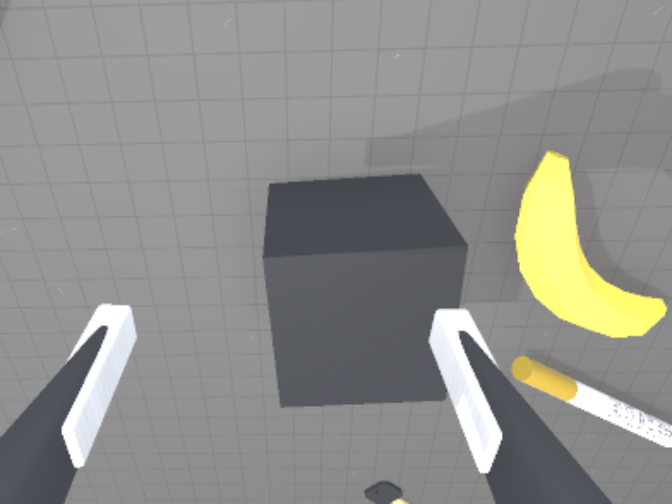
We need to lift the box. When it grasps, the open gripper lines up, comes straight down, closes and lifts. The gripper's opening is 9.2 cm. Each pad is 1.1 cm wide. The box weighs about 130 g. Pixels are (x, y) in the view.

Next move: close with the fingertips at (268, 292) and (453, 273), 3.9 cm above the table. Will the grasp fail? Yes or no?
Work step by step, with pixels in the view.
Way in: clear.
The fingers overlap it by 3.1 cm from their tips.
Width at the pads: 8.0 cm
Once gripped, the pads press on it head-on.
Weight: about 130 g
Center of mass: (352, 286), 0.5 cm horizontally from the middle of where it's gripped
The pads can hold that.
Answer: No
